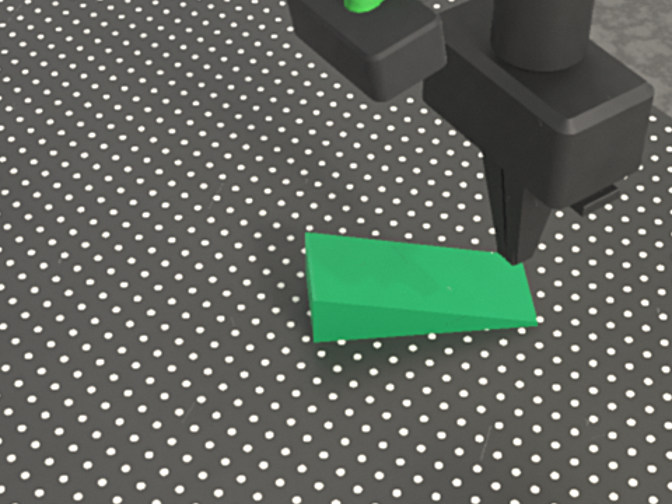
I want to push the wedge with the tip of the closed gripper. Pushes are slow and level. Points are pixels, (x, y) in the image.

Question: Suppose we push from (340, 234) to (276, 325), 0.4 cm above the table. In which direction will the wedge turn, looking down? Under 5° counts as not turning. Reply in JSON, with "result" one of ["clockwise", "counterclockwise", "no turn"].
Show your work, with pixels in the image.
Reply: In the image, it goes mostly down.
The center of mass is at (390, 287). Projected to the push's height, it's at (389, 296).
The push's line passes left of the center of mass.
Pushing down, left of the center of mass, turns it counterclockwise.
Answer: {"result": "counterclockwise"}
